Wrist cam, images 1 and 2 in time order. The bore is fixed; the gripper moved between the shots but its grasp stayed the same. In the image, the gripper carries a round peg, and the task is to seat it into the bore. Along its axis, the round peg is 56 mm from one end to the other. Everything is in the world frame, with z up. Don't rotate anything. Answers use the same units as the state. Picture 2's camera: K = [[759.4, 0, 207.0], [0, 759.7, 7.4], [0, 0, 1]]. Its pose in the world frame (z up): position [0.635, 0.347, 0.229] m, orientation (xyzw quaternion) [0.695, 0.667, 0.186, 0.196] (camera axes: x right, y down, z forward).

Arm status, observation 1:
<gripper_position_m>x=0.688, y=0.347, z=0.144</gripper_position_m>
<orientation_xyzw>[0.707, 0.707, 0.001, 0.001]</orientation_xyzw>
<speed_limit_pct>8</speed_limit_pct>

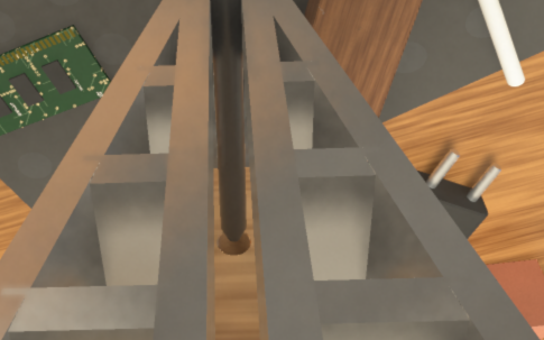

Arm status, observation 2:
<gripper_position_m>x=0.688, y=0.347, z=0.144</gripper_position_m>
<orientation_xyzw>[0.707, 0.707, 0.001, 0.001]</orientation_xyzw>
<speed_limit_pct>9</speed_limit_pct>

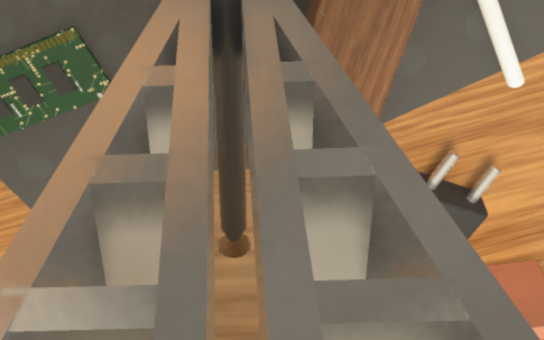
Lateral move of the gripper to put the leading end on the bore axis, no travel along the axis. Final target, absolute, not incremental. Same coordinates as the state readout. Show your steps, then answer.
Now at x=0.688, y=0.347, z=0.144
Move by x=0.000, y=0.000, z=-0.001
x: 0.688 + 0.000 = 0.688
y: 0.347 + 0.000 = 0.347
z: 0.144 - 0.001 = 0.143
Answer: x=0.688, y=0.347, z=0.143
